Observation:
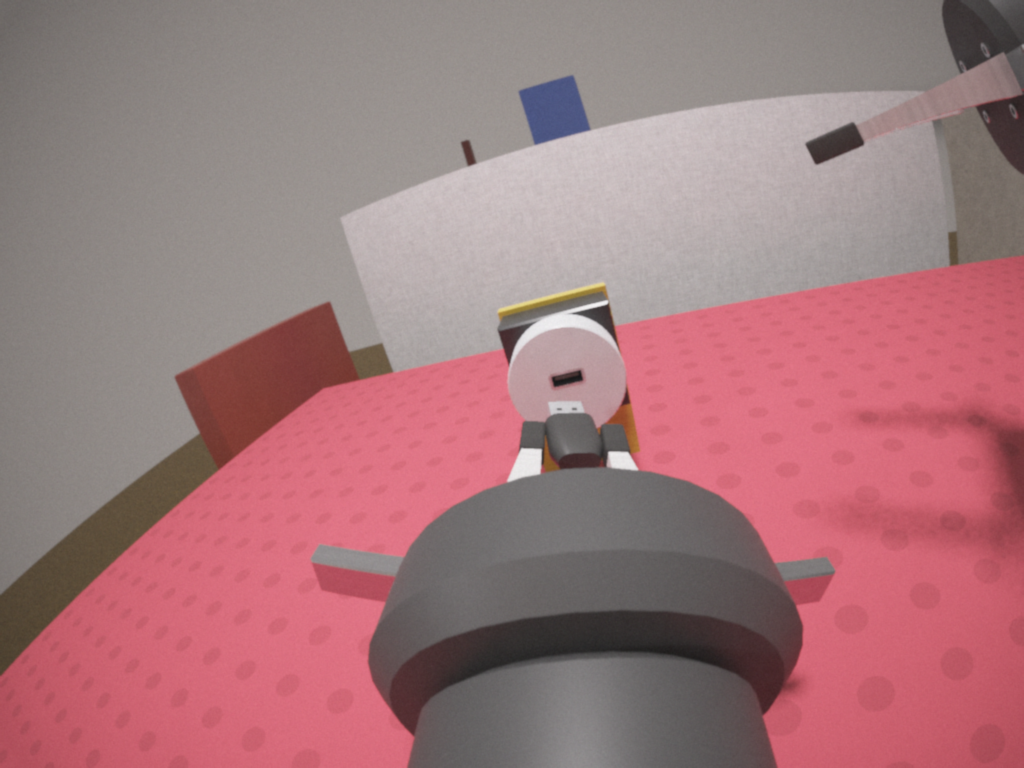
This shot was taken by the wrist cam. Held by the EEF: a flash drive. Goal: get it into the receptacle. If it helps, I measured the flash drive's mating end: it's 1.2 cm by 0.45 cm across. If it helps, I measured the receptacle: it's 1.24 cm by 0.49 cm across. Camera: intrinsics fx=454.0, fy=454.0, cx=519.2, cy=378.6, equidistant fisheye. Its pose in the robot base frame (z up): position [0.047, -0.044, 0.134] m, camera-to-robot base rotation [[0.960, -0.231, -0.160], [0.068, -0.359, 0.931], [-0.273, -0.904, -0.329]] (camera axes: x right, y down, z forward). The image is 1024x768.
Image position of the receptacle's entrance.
(567, 378)
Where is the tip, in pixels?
(564, 406)
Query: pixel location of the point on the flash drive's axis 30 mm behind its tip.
(577, 454)
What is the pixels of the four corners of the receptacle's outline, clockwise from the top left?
(550, 376), (581, 369), (583, 380), (553, 387)
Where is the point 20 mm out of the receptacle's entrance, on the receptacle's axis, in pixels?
(568, 398)
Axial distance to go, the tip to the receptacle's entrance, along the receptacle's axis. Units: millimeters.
20.7 mm
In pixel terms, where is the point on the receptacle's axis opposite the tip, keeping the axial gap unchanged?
(569, 399)
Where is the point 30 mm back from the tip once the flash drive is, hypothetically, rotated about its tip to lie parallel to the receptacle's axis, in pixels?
(566, 447)
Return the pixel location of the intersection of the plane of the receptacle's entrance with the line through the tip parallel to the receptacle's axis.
(563, 385)
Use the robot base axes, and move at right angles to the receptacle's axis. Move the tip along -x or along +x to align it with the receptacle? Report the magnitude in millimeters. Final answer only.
+x, 2.4 mm
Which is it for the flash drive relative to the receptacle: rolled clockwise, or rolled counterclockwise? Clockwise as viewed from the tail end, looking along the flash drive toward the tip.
clockwise
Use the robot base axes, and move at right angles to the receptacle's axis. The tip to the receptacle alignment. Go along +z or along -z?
+z
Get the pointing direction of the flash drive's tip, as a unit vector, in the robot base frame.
[-0.09, 0.99, 0.12]
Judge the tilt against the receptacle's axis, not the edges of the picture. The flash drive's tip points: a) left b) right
a
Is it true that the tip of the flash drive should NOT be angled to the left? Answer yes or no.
yes
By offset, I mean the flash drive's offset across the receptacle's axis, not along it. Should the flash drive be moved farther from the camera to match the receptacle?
No
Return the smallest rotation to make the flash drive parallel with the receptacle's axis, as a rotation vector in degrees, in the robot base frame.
[-7, 0, -5]
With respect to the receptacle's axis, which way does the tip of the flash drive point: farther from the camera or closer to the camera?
closer
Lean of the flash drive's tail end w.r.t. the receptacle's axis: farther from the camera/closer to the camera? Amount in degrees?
farther, 6°
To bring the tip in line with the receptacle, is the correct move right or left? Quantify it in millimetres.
right, 1.9 mm
